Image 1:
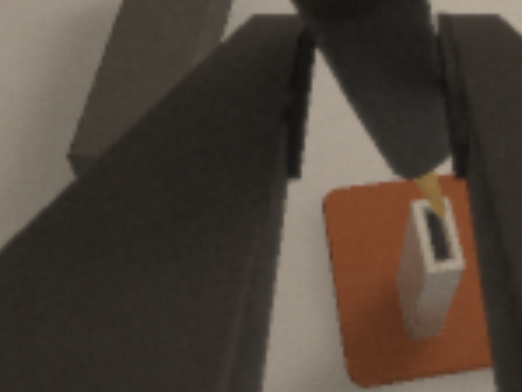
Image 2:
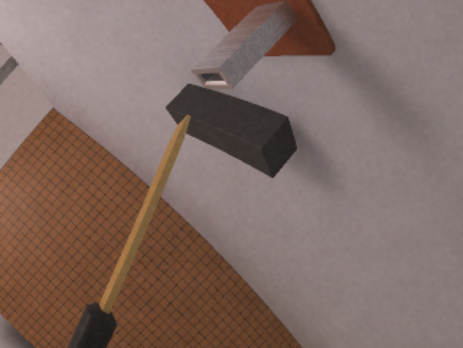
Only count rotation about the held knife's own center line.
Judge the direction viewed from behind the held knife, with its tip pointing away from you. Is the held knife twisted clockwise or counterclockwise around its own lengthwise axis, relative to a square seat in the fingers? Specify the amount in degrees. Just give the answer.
Counterclockwise, 32°
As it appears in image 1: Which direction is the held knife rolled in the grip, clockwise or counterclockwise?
Counterclockwise
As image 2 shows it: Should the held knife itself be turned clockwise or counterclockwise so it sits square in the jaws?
Clockwise
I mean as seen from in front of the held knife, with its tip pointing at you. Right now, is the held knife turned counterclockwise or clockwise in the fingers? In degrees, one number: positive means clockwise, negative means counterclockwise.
32
